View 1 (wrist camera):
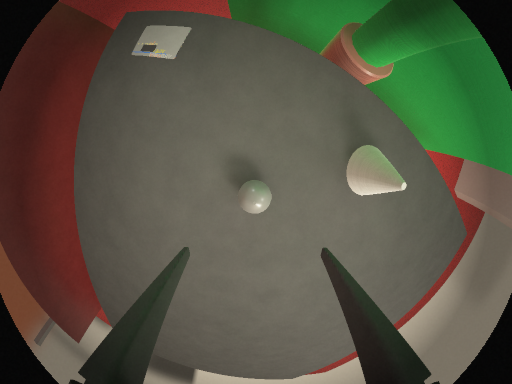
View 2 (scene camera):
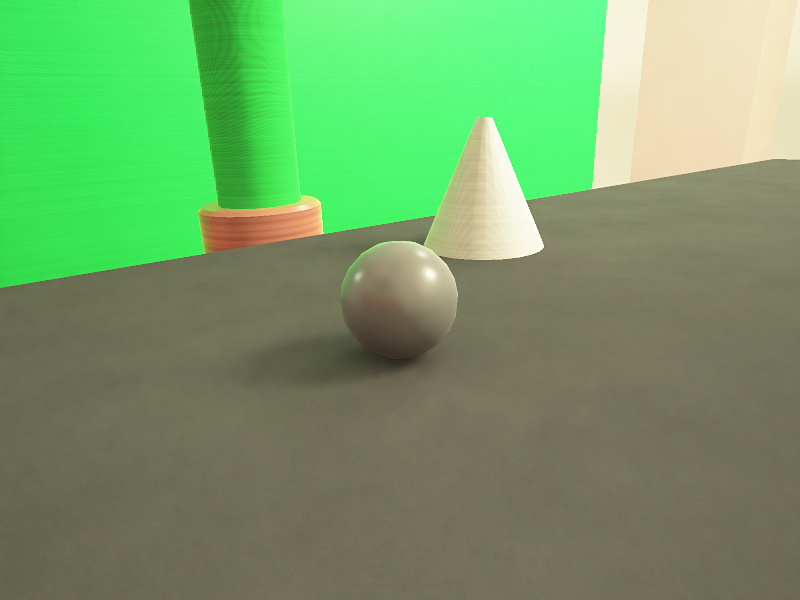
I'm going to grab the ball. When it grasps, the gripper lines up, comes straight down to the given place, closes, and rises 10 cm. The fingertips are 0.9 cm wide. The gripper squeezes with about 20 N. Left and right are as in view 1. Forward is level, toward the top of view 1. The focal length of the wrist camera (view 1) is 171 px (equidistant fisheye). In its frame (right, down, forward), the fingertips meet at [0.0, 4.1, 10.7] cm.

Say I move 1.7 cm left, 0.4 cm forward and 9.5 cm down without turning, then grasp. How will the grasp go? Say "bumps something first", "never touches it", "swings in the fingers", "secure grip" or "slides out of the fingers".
secure grip

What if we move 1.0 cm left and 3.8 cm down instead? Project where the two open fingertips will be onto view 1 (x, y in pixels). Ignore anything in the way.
[192, 224] and [296, 225]

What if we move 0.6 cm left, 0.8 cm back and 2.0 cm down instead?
[192, 243] and [305, 245]
